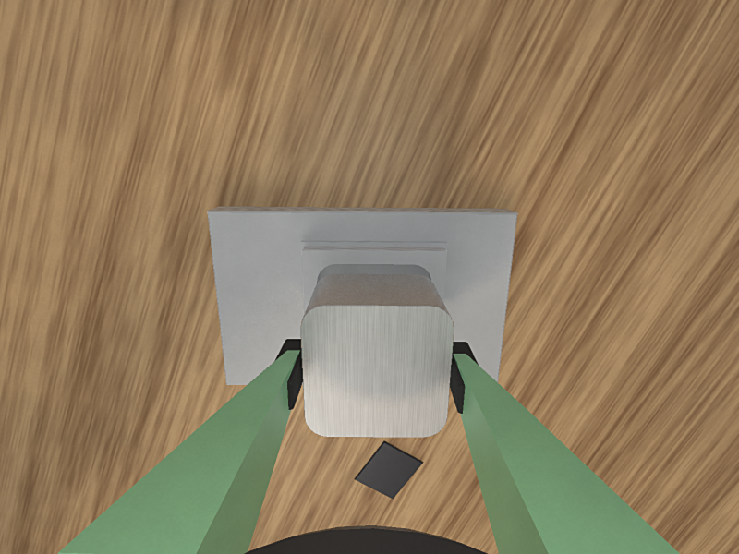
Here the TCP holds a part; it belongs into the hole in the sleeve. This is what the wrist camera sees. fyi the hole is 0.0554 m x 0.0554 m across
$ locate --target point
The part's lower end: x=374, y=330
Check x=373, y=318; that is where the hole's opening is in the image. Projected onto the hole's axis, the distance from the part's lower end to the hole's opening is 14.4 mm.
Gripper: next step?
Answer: It's lined up and straight, so slide it straight in.
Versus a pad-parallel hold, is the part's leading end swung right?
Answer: No
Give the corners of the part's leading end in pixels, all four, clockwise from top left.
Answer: x=313, y=273, x=437, y=274, x=430, y=382, x=317, y=382
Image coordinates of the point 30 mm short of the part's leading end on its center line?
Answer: x=376, y=362
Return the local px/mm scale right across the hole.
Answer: 2.0
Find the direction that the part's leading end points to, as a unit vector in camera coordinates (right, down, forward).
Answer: [0.00, -0.29, 0.96]
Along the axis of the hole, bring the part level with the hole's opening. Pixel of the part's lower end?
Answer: x=374, y=318
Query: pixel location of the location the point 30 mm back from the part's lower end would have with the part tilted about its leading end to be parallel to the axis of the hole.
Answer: x=376, y=363
